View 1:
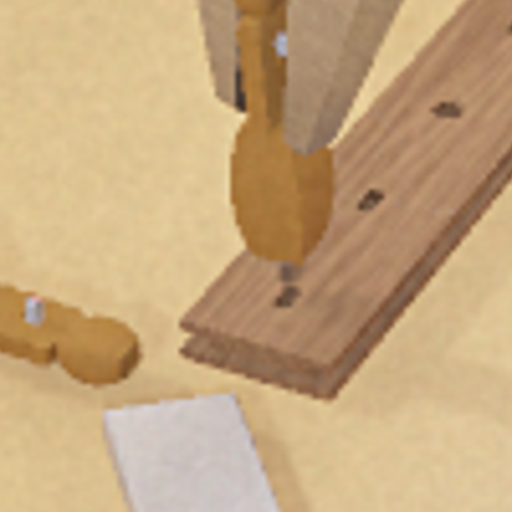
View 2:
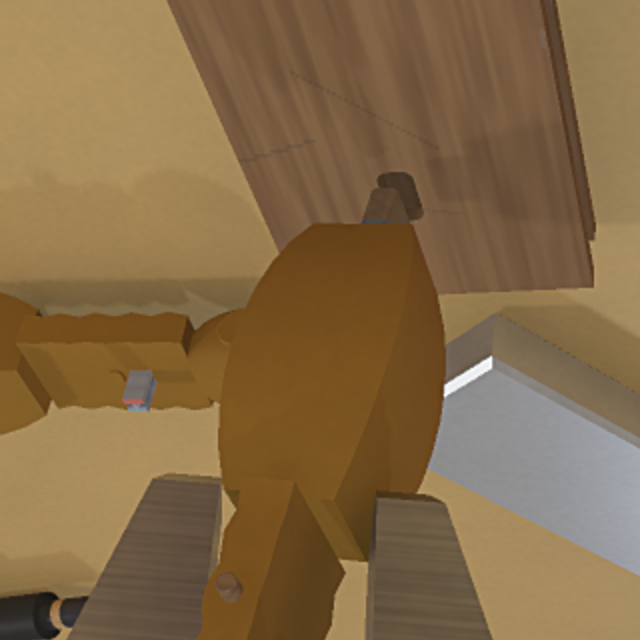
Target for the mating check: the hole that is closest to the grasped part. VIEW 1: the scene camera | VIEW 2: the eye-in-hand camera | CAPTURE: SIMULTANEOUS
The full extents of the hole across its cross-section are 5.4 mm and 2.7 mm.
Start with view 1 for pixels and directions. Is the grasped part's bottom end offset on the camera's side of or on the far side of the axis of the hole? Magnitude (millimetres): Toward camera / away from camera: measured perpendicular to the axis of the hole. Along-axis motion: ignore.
1.4 mm to the far side

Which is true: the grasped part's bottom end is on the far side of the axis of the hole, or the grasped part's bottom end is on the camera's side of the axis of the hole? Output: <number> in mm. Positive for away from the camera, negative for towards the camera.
1.4

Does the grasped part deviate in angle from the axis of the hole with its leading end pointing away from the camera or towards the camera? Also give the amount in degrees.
3.0 degrees towards

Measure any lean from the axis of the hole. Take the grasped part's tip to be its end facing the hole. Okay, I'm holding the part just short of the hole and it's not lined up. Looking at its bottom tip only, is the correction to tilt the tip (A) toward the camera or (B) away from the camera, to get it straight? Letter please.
B

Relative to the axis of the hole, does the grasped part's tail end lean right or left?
Left

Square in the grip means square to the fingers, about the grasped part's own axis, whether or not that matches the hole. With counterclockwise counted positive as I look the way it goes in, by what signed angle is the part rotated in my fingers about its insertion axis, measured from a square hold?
19.8°

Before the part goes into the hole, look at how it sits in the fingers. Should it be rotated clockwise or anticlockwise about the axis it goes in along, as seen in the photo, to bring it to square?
It should be rotated clockwise.

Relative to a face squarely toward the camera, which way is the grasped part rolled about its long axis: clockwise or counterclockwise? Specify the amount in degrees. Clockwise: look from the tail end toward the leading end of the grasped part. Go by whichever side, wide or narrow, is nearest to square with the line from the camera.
Can't tell exactly from this view: probably between 75.0 degrees clockwise and 13.0 degrees clockwise. I'd look again from closer, or from another side.

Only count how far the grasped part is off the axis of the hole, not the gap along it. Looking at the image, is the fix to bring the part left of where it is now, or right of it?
The fix is to bring it left.

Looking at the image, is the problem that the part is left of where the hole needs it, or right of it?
It's right of it.
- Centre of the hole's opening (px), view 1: (287, 297)
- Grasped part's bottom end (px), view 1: (292, 276)
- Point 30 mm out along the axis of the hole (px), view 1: (288, 114)
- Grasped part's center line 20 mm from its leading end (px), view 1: (279, 152)
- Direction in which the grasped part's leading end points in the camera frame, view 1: [0.09, 0.74, 0.67]
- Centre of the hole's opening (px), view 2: (400, 197)
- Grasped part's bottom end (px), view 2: (391, 208)
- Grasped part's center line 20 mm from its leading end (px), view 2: (320, 445)
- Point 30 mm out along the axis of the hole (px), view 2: (343, 568)
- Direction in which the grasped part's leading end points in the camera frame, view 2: [0.27, -0.76, 0.59]
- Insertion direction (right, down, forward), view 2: [0.17, -0.76, 0.62]
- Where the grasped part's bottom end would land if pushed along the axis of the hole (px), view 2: (395, 182)
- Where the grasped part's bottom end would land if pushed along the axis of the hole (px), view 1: (292, 291)

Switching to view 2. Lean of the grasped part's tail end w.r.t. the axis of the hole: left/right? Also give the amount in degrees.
6.0 degrees left

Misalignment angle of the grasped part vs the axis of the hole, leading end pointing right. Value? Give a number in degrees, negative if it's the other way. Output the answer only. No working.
6.0
